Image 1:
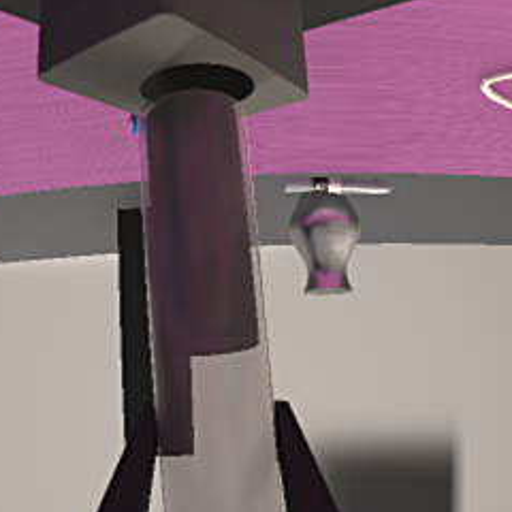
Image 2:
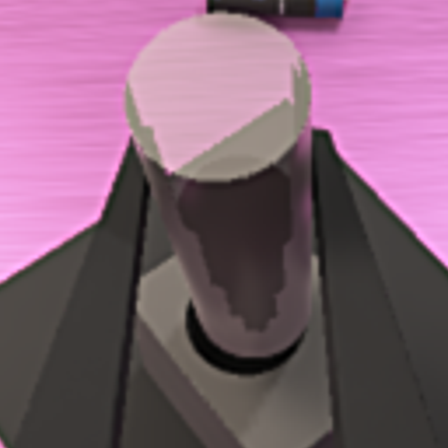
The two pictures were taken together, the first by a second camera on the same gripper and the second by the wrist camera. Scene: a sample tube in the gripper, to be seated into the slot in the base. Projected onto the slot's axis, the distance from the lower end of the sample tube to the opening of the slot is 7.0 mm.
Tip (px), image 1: (190, 114)
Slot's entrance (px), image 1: (197, 88)
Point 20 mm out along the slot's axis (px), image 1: (200, 156)
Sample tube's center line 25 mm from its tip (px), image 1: (197, 197)
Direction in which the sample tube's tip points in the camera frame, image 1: [-0.08, -0.99, 0.07]
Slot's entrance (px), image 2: (246, 319)
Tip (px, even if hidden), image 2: (254, 303)
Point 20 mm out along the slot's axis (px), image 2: (245, 287)
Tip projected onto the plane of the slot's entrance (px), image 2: (254, 313)
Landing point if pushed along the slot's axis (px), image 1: (189, 91)
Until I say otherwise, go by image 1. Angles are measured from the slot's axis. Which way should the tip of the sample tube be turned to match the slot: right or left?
Right
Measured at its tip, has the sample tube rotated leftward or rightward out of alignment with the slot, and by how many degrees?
Leftward, 2.5°
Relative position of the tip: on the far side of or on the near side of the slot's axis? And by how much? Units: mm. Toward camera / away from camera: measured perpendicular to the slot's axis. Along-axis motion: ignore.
1.5 mm to the far side
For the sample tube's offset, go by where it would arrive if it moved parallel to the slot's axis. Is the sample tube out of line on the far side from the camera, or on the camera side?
On the far side from the camera, 1.5 mm.
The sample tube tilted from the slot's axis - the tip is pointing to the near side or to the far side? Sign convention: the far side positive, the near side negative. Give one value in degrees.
7.5
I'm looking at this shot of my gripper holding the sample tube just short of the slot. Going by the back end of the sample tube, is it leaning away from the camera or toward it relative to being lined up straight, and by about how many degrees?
Toward the camera, 7.5°
